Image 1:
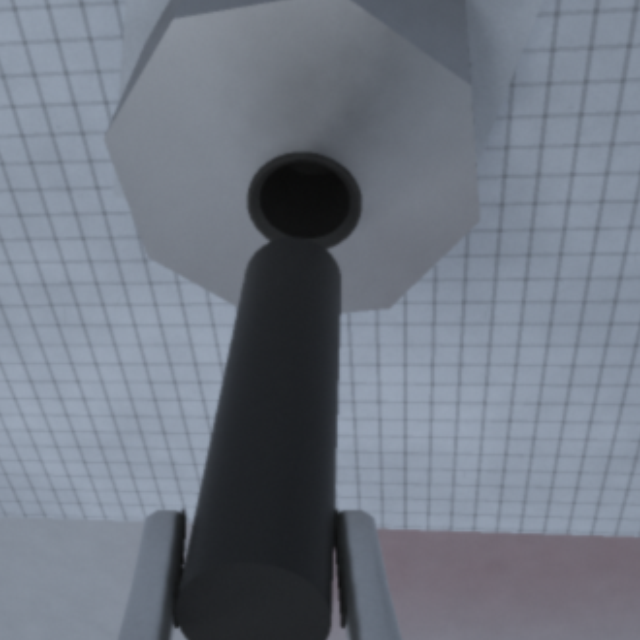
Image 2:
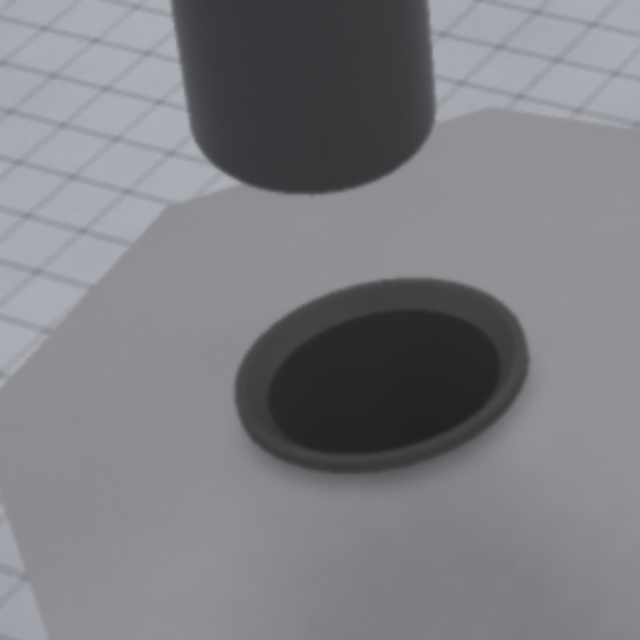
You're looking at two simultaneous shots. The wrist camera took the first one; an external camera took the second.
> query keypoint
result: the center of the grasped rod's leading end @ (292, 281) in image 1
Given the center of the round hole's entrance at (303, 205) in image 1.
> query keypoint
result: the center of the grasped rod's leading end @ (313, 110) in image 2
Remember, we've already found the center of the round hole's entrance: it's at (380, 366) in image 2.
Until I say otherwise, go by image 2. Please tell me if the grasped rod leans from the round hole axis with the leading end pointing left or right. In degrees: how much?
6 deg left

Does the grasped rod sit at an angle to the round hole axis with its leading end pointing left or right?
Left

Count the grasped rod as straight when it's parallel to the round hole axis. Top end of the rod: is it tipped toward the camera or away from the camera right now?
toward

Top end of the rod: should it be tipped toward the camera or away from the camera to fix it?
away
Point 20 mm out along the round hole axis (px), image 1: (297, 251)
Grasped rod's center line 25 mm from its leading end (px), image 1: (286, 334)
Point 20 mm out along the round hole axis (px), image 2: (341, 210)
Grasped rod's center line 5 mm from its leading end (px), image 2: (308, 71)
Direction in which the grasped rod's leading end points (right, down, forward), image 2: [-0.04, 0.63, 0.77]
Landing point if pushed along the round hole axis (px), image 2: (377, 366)
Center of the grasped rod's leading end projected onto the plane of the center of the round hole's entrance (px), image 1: (304, 206)

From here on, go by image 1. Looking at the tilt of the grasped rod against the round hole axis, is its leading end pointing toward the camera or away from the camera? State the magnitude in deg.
11 deg away

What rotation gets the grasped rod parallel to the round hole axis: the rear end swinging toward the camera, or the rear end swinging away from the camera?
Away

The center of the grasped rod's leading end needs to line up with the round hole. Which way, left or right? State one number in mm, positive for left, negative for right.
0.1

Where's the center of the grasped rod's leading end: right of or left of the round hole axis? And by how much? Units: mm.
0.1 mm right
